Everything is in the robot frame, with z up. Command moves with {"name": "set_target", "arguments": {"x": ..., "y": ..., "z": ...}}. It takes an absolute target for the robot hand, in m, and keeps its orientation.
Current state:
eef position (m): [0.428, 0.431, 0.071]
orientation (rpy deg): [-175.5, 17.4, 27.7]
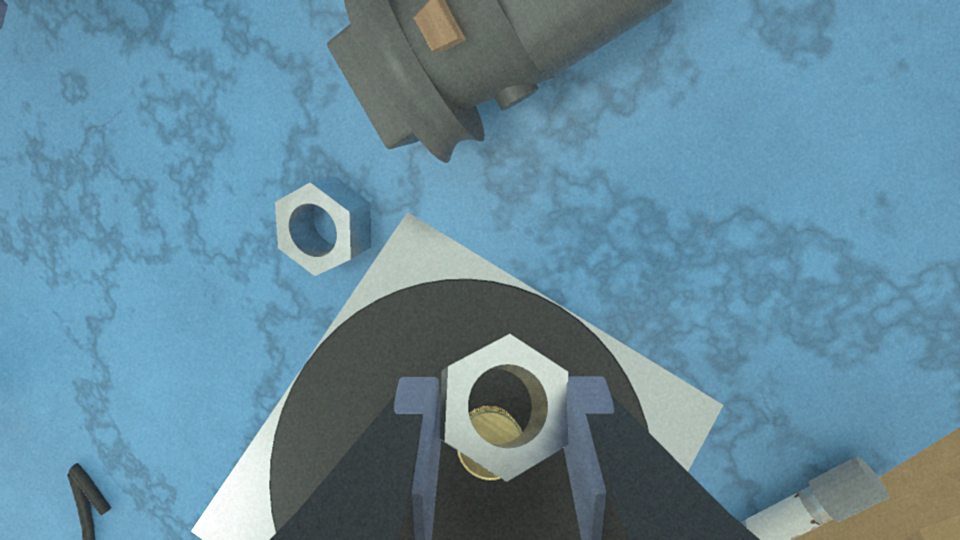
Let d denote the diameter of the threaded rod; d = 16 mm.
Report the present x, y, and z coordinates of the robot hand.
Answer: [0.428, 0.431, 0.071]
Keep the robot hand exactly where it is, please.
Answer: {"name": "set_target", "arguments": {"x": 0.428, "y": 0.431, "z": 0.071}}
